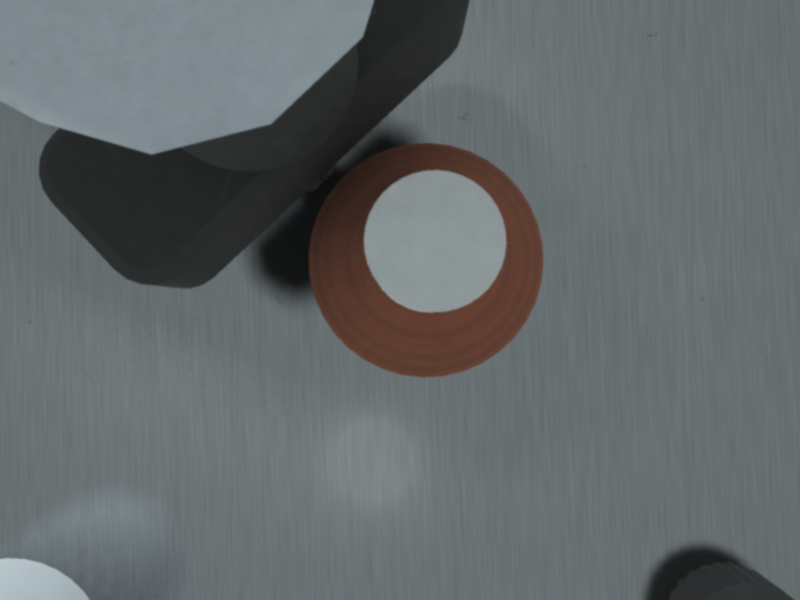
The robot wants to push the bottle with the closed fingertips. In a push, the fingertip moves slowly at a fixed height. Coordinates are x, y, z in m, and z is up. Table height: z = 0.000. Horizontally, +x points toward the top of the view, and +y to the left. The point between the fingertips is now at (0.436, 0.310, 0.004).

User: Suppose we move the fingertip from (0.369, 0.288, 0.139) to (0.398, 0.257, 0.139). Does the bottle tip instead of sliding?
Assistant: Yes.
